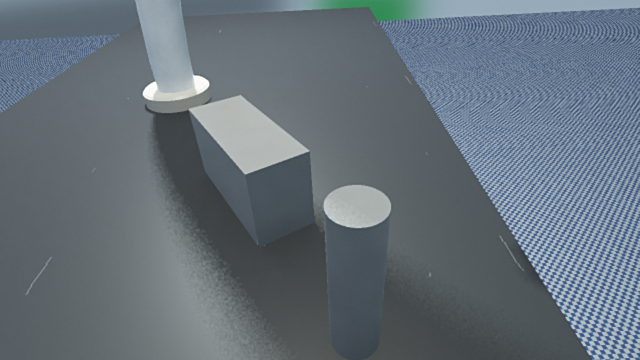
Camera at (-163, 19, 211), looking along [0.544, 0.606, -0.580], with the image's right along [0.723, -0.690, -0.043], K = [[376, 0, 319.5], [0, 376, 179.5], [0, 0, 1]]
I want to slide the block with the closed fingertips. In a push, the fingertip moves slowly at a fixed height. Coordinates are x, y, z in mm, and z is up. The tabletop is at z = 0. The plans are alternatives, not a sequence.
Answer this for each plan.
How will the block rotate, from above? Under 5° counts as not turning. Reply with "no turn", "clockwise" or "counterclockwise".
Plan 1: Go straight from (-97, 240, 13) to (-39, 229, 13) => counterclockwise
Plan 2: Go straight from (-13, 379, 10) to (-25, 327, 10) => no turn
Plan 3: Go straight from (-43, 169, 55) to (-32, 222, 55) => no turn
